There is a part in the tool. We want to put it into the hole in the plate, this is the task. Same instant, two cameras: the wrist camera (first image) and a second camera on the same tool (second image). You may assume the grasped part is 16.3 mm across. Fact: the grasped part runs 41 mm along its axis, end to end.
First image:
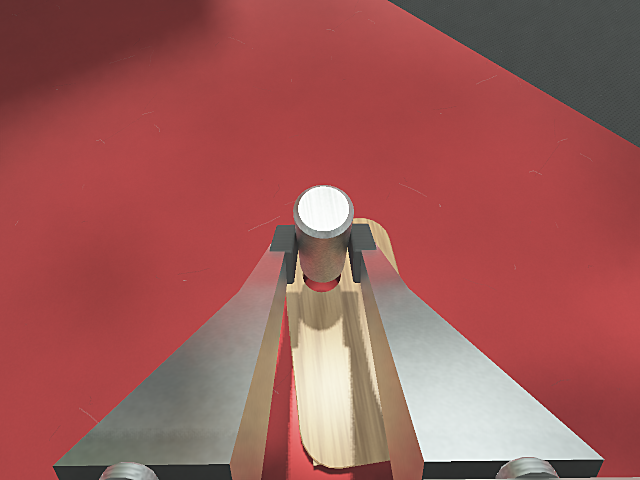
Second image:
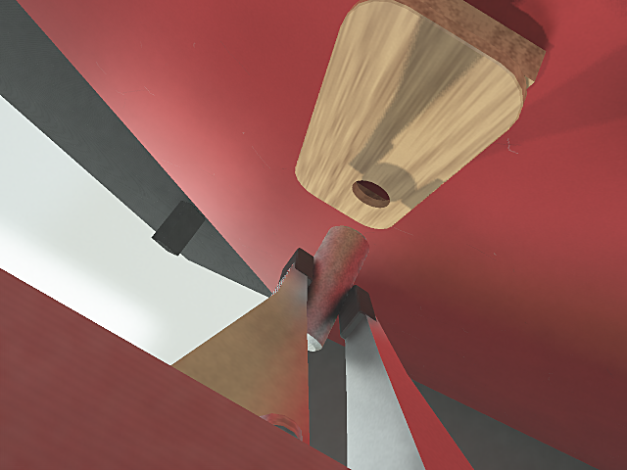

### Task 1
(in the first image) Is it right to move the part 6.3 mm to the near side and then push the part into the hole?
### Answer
Not yet. That move goes the wrong way. Tilt the part's rear end 6 degrees to the far side, pivoting on its tip. Shift the part 6.3 mm to the far side. Then guide it straight in.
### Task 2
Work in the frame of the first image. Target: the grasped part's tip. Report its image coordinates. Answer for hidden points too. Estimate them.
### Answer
(322, 262)
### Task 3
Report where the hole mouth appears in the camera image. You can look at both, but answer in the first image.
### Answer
(321, 274)
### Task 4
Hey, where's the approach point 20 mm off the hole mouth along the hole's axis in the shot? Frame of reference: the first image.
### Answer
(321, 252)
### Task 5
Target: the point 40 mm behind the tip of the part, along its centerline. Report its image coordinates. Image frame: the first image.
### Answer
(323, 210)
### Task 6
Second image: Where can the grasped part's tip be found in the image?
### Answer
(350, 238)
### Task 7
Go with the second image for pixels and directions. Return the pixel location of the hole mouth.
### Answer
(370, 194)
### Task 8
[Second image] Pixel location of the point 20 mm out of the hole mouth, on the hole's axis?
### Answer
(349, 233)
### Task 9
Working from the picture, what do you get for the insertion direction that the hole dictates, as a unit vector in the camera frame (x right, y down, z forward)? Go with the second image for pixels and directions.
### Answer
[0.47, -0.80, 0.38]
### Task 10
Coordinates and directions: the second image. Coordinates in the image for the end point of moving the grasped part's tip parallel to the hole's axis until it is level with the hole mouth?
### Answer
(377, 188)
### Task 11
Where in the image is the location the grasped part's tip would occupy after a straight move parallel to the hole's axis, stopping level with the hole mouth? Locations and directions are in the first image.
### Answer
(322, 287)
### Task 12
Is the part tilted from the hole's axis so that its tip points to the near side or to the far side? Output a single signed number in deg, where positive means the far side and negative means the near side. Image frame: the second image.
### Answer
+6
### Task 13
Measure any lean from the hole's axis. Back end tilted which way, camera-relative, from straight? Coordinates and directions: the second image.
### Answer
Toward the camera.
